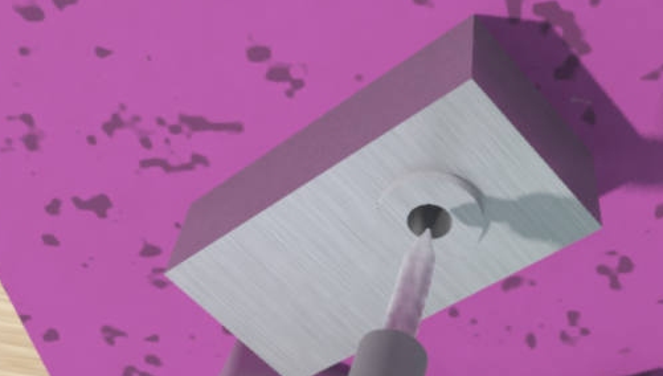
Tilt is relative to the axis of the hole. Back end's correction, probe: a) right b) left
a

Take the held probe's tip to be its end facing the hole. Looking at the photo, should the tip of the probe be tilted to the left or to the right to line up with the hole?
To the left.

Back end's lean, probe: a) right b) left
b

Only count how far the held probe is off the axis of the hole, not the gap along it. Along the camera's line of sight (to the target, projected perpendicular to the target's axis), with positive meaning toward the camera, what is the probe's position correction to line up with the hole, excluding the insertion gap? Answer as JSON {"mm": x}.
{"mm": -3.3}

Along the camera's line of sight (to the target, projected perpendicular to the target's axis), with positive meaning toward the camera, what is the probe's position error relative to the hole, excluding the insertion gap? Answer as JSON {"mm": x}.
{"mm": 3.3}

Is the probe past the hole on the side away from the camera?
No
